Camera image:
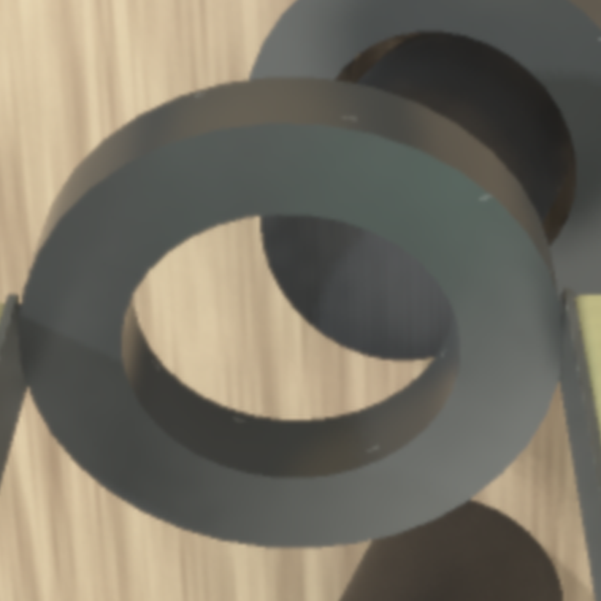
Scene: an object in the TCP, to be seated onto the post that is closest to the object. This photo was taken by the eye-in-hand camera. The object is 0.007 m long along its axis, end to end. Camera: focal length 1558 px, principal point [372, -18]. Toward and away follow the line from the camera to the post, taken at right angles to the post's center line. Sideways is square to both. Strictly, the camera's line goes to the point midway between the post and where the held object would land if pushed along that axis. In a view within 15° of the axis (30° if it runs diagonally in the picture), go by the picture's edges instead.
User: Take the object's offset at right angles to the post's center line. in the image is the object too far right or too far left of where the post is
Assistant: too far left
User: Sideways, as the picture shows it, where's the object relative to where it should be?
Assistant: Too far left
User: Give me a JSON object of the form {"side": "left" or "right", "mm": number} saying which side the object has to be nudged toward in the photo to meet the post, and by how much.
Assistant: {"side": "right", "mm": 2.9}
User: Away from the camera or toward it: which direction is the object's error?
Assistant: Away from the camera.
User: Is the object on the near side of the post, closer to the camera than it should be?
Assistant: No
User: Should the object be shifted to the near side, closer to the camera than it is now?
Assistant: Yes
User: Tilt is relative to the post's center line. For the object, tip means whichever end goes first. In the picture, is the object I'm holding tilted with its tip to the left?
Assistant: Yes
